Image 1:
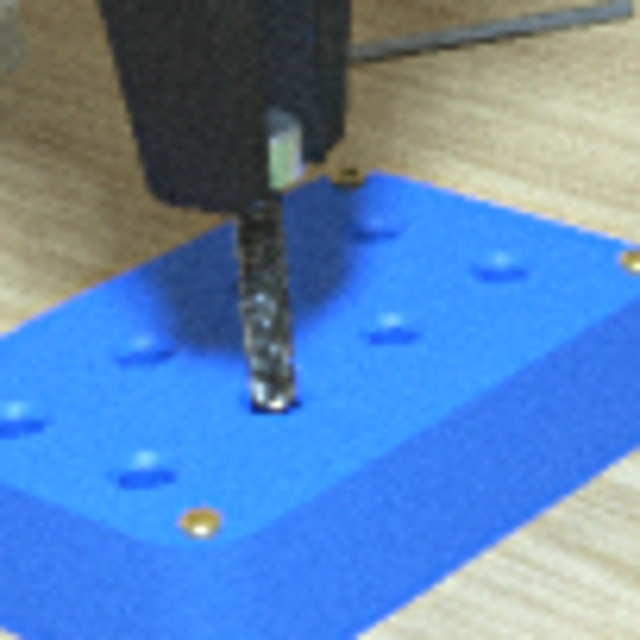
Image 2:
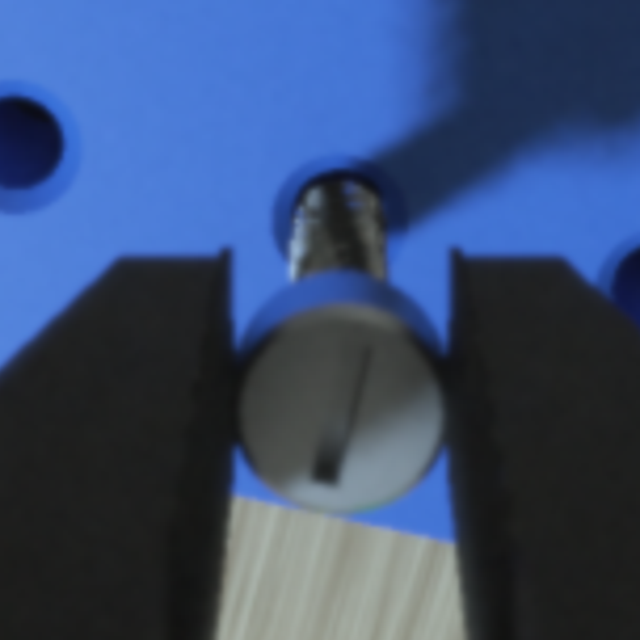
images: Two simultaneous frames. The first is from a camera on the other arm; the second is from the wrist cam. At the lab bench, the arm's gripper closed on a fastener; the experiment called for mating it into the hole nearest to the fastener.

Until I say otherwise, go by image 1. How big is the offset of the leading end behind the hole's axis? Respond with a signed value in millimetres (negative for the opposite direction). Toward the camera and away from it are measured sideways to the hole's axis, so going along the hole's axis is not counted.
0
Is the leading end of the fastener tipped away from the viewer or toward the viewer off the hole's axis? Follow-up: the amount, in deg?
0°
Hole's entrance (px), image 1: (273, 397)
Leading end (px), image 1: (274, 396)
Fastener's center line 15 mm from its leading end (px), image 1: (263, 282)
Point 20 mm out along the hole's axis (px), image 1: (259, 245)
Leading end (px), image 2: (339, 223)
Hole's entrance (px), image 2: (339, 221)
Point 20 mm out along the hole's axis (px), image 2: (339, 318)
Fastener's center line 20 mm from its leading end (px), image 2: (340, 320)
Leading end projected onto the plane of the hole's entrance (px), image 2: (339, 222)
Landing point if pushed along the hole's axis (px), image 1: (274, 397)
